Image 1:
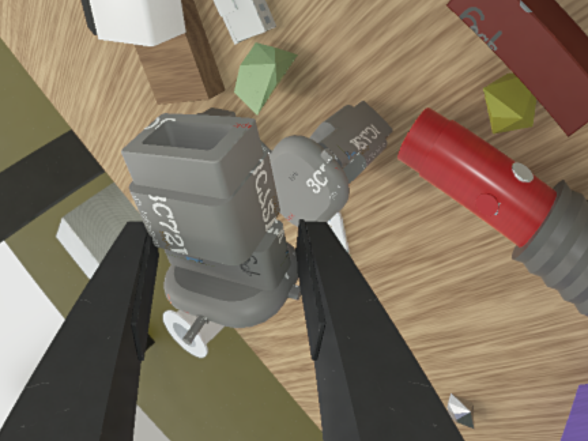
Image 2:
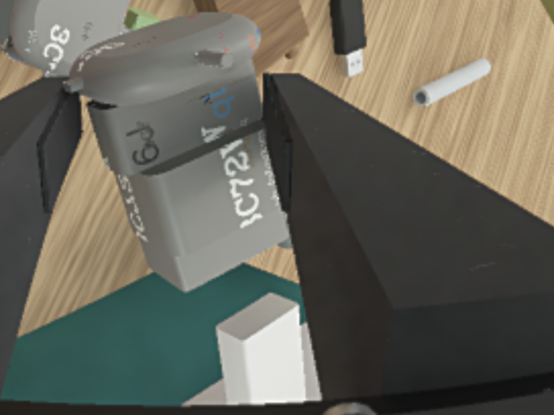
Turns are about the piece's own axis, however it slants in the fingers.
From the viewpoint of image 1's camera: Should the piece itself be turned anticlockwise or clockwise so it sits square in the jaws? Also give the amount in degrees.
Anticlockwise, 30°
